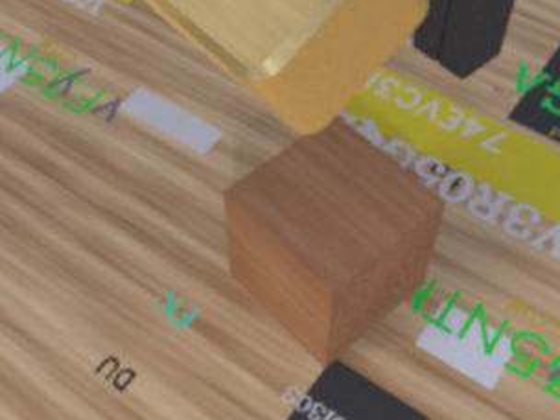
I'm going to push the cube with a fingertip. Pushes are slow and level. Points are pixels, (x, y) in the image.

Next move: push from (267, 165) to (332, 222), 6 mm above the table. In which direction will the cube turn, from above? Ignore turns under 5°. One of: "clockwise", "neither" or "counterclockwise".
clockwise
